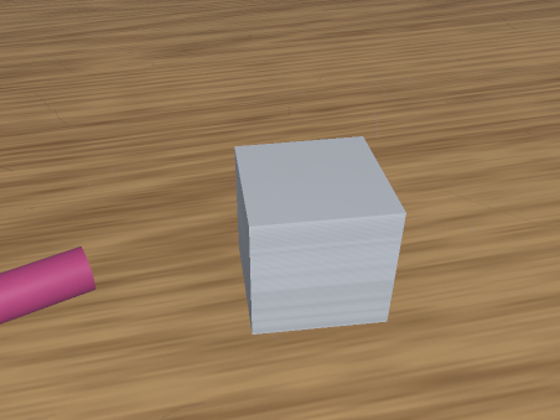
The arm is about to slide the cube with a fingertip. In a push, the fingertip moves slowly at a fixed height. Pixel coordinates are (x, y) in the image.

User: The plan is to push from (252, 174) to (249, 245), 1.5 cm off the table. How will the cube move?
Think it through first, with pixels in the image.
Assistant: In the image, it goes mostly down.
The center of mass is at (309, 232). Projected to the push's height, it's at (308, 248).
The push's line passes left of the center of mass.
Pushing down, left of the center of mass, turns it counterclockwise.
Answer: It slides, and turns counterclockwise by about 40° (seen from above).
